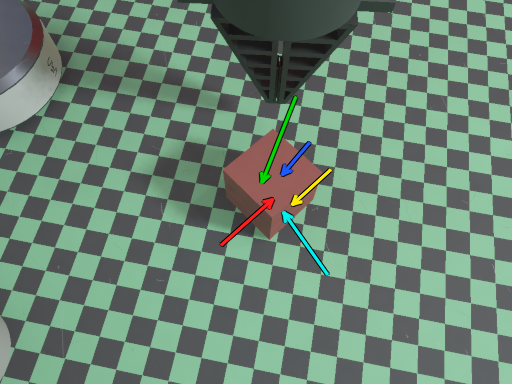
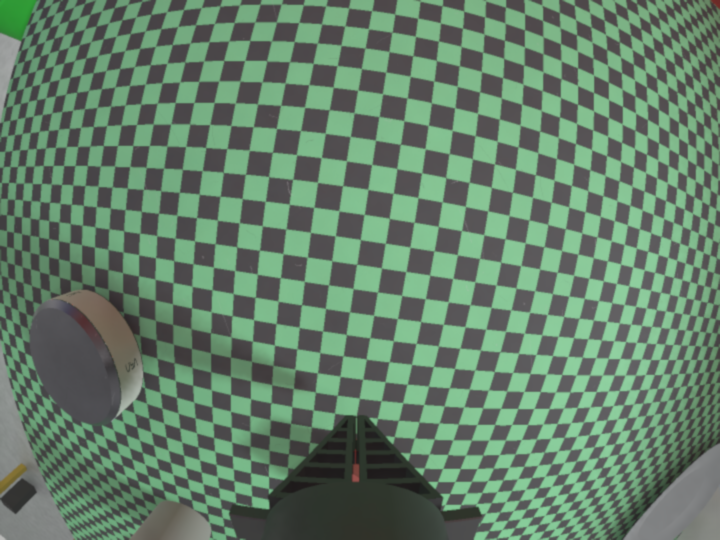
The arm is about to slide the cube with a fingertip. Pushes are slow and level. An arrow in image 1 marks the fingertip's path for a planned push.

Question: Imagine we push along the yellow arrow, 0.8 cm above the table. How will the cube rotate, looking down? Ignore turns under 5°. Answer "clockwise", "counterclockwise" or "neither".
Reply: clockwise
